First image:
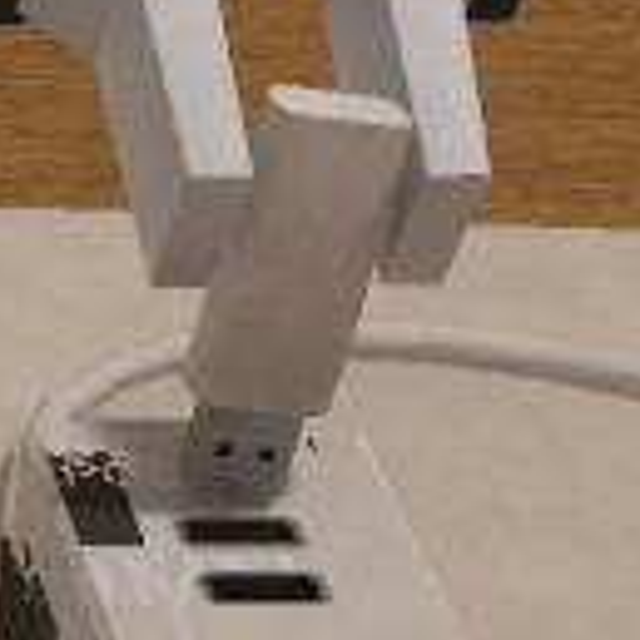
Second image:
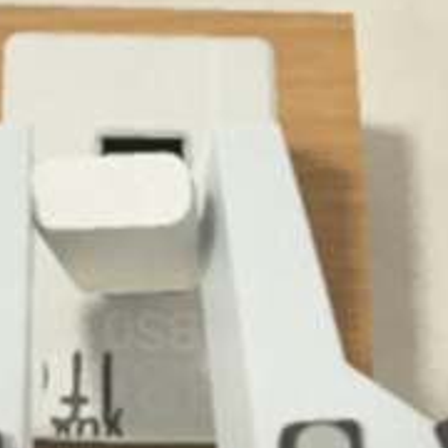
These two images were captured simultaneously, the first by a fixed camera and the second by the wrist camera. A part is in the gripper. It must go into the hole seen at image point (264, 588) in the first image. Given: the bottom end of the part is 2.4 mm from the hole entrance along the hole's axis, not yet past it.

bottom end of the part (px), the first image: (228,484)
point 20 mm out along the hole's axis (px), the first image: (285,433)
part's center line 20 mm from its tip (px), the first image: (272,335)
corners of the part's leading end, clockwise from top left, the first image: (175,469), (271,480), (281,500), (183,489)
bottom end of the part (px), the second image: (143,280)
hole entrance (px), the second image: (142,152)
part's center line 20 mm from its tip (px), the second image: (132,251)
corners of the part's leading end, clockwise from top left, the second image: (101,266), (185,263), (186,294), (101,297)
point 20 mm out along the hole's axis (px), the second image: (153,110)
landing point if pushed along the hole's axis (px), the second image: (142,283)
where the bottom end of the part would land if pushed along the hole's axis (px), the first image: (225,502)
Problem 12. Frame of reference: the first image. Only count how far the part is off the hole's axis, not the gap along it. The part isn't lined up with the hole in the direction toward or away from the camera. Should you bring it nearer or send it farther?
Nearer
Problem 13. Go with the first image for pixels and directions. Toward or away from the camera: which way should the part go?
Toward the camera
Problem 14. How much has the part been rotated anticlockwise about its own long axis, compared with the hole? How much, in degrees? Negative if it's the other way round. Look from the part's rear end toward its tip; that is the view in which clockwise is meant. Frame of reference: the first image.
1
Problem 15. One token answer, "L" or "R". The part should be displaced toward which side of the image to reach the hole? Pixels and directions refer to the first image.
R
